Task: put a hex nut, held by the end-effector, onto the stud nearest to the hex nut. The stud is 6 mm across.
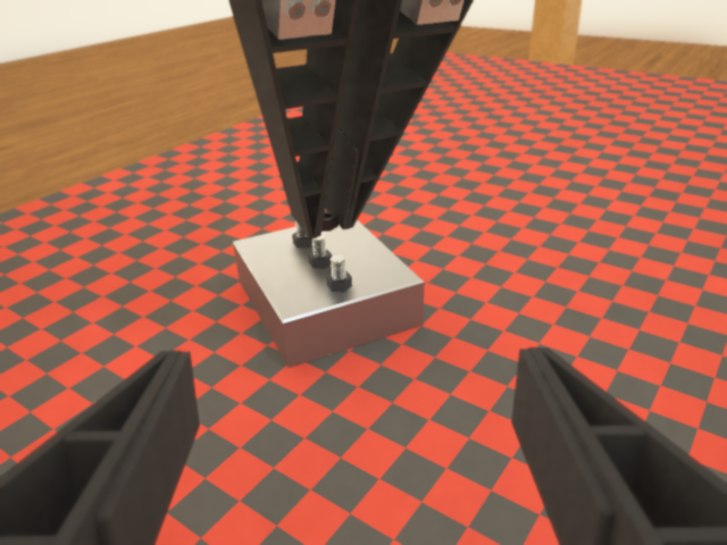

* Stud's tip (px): (337, 258)
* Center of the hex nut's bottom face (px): (325, 227)
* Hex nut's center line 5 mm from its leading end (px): (324, 216)
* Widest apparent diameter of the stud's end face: 14 px
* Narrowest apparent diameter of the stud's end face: 7 px
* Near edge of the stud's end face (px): (338, 261)
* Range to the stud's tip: 25.5 cm
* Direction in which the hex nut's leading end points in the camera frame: [0.05, 0.89, 0.44]
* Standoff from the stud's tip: 11.5 mm
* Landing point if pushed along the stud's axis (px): (327, 251)

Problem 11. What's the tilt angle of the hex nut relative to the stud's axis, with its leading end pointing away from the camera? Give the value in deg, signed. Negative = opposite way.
-5

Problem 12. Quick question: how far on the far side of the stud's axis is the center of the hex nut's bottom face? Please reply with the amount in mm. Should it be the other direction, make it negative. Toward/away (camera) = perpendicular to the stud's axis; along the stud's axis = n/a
6.1

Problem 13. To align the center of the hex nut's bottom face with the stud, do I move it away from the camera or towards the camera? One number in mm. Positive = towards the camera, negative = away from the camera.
6.1
